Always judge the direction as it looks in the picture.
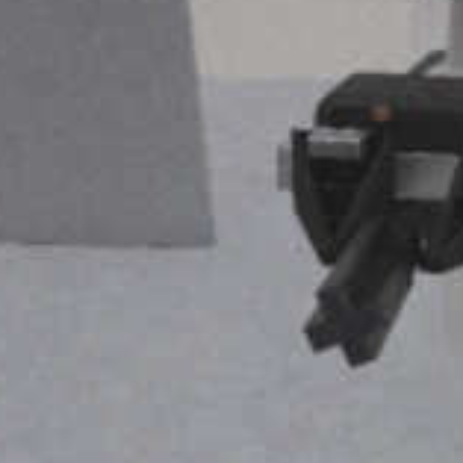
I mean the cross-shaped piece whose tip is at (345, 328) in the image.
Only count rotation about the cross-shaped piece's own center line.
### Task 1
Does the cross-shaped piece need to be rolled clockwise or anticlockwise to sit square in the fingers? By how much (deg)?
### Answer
clockwise, 25°
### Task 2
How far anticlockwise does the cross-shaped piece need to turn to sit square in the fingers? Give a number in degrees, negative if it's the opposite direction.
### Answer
-25
